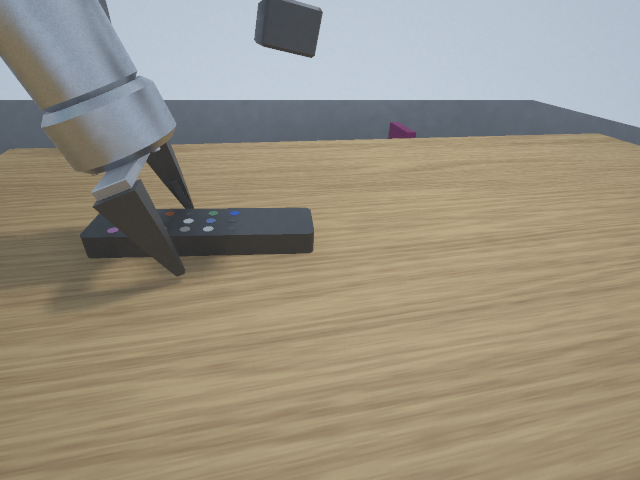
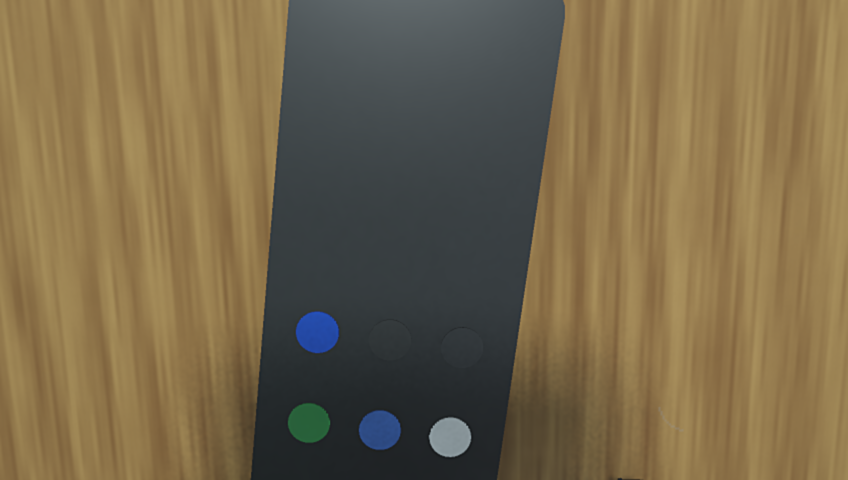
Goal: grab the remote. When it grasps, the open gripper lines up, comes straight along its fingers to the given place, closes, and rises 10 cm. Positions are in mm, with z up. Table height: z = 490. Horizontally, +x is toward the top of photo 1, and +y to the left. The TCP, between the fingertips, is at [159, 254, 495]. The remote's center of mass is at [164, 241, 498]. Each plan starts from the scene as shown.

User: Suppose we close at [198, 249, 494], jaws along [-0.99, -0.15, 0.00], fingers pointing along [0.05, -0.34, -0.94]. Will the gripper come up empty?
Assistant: Yes

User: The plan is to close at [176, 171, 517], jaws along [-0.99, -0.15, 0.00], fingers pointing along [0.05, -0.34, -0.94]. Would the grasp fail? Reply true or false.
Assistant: true

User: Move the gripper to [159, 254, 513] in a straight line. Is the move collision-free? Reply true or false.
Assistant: true

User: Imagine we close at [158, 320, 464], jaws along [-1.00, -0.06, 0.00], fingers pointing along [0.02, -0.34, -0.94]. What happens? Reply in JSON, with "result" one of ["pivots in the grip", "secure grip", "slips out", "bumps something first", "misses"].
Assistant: {"result": "bumps something first"}

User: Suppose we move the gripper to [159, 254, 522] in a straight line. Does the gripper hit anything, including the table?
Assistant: No

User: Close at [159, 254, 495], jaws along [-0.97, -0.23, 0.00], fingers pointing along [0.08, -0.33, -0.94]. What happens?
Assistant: It's held firmly, and lifts cleanly.

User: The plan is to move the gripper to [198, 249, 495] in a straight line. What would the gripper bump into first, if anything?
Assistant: The remote

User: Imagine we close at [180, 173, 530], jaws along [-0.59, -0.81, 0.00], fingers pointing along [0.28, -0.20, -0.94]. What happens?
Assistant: The fingers miss it, and close on air.
